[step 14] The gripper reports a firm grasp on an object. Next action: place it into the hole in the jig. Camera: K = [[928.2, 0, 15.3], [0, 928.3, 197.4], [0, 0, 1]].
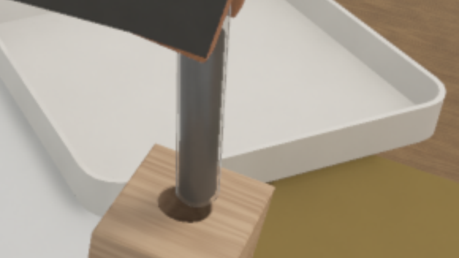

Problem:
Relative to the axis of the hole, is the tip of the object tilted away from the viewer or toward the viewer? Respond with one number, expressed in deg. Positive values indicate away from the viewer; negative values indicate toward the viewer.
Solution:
11.0
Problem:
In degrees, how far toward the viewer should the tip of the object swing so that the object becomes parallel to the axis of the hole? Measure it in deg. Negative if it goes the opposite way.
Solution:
11.0
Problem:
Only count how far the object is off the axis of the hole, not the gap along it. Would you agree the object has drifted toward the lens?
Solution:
No
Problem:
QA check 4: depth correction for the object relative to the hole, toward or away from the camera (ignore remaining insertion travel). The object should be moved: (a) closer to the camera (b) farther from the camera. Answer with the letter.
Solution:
a
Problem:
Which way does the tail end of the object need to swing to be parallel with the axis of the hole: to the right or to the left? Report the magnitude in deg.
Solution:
right, 7.5°
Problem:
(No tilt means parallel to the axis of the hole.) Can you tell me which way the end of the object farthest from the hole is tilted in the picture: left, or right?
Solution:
Left
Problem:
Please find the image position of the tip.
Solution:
(197, 192)
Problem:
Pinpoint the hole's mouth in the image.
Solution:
(184, 203)
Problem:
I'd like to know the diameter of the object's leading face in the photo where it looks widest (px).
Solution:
40 px
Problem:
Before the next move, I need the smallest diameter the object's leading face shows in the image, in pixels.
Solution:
30 px
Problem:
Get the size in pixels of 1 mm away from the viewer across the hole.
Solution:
2.3
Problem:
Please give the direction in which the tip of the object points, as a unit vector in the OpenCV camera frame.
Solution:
[0.13, 0.63, 0.77]
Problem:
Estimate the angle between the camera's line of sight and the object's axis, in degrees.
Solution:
39.3°
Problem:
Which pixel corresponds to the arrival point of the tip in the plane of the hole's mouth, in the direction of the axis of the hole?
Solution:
(194, 202)
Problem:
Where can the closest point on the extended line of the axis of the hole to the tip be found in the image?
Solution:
(187, 192)
